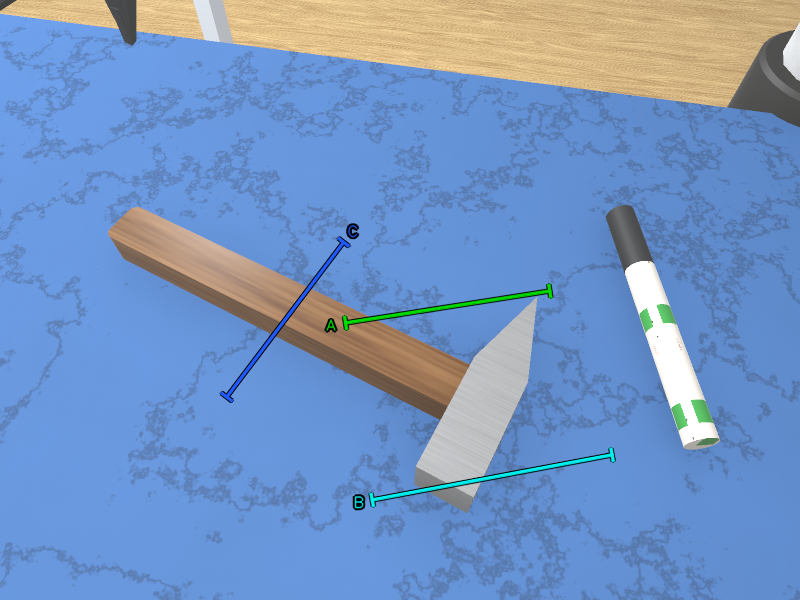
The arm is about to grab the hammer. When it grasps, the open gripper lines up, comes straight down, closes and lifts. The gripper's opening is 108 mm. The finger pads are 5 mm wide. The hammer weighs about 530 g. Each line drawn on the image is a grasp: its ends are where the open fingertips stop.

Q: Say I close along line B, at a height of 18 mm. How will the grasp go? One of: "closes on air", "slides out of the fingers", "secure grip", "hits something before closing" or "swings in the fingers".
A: slides out of the fingers
